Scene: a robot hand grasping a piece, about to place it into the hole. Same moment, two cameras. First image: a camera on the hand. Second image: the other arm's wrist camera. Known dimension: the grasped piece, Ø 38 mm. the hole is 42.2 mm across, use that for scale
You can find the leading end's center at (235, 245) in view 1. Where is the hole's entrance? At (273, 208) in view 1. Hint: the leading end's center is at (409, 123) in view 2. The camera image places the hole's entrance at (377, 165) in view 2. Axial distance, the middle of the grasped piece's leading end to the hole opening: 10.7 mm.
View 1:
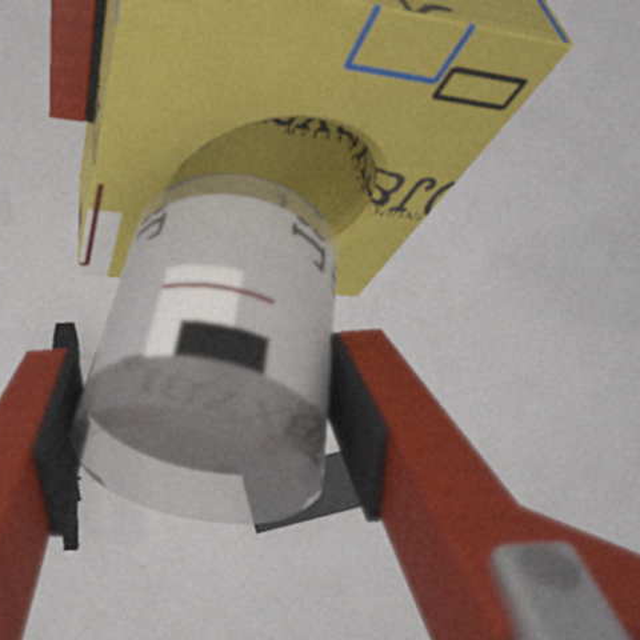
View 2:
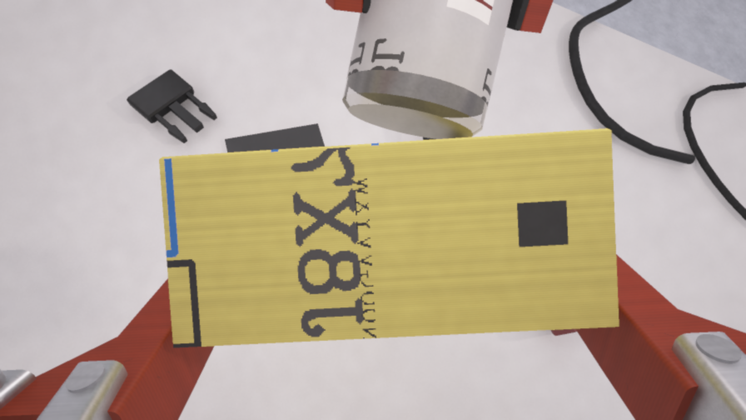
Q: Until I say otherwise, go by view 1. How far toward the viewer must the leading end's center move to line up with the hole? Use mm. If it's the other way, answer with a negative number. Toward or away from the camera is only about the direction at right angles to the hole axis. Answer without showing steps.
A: -4.1

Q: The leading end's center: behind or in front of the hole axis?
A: In front

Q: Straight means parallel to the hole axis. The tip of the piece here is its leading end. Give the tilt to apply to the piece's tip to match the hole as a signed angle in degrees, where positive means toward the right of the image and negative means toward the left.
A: -14°

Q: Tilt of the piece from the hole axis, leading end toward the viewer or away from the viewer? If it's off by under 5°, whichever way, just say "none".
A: Away

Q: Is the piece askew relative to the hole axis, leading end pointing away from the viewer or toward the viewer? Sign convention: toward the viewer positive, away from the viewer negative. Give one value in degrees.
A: -8

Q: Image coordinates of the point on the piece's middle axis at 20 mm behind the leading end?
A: (219, 328)

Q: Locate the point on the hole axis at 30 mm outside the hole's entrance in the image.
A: (298, 334)

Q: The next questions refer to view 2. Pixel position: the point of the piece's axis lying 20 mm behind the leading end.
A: (426, 50)

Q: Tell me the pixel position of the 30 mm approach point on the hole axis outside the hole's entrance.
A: (370, 53)

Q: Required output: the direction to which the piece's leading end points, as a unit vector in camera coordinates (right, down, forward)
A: [-0.21, 0.98, 0.05]

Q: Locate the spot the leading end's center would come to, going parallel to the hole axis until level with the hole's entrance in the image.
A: (411, 163)

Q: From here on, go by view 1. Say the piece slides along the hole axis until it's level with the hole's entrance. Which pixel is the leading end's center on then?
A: (229, 203)

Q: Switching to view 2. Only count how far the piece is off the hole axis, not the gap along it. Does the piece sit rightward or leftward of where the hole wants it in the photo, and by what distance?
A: Rightward, 9.3 mm

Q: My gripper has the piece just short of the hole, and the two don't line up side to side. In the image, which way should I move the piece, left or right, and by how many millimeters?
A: Left, 9.3 mm
